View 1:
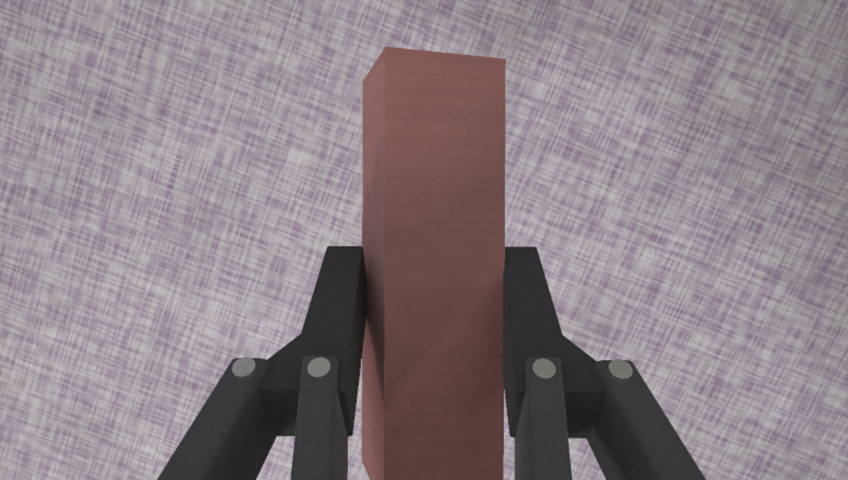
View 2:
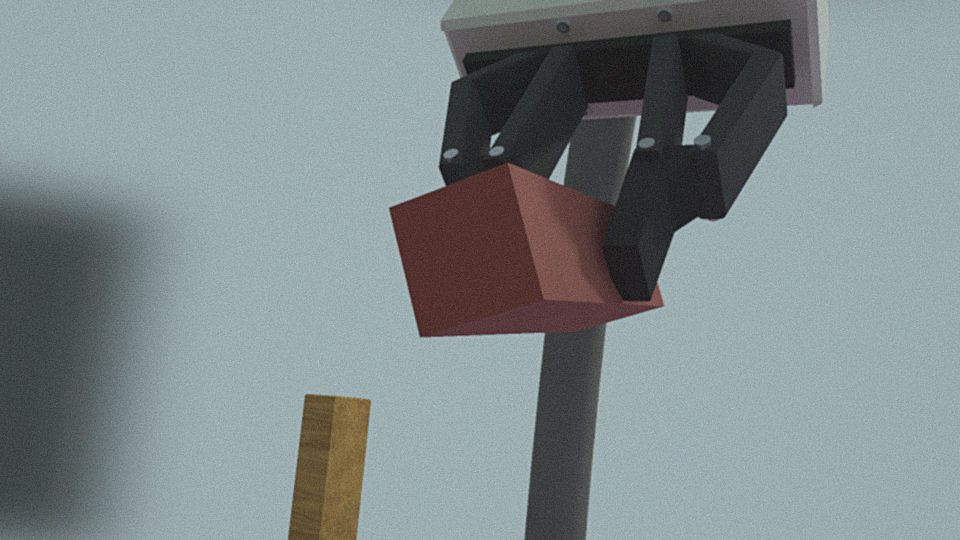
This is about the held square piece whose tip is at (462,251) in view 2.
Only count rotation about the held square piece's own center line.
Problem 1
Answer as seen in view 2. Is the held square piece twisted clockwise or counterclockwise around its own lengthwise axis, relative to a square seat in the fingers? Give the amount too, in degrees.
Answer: Counterclockwise, 17°

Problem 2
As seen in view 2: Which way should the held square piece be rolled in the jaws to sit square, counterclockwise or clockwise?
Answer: Clockwise
